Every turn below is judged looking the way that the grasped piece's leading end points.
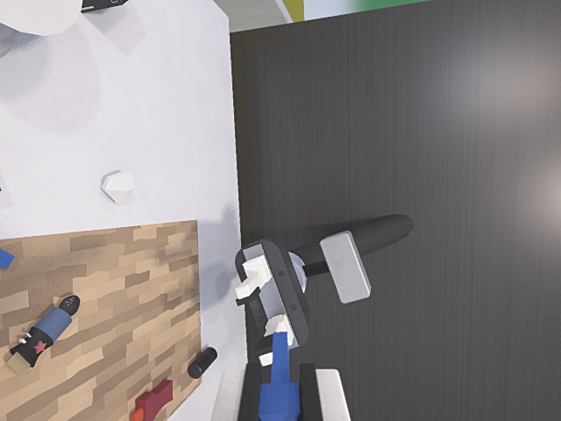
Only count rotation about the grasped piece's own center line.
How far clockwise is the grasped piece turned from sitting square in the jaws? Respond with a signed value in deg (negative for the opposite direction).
-4
